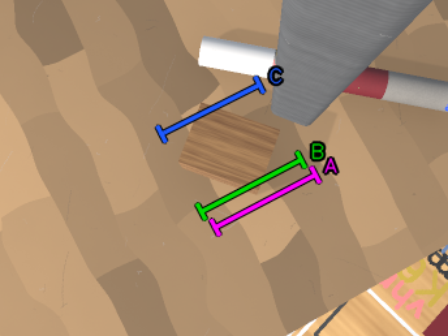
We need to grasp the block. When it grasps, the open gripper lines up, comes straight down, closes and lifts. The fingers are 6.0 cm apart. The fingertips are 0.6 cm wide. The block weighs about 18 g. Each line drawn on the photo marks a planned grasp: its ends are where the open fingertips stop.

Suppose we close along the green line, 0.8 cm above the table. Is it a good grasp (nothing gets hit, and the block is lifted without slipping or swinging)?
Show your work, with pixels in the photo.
Open fingertips: [201, 211] and [301, 159]
Way in: clear.
The fingers overlap it by 1.3 cm from their tips.
They meet a corner or a slope.
That's too steep for friction to hold.
Answer: No
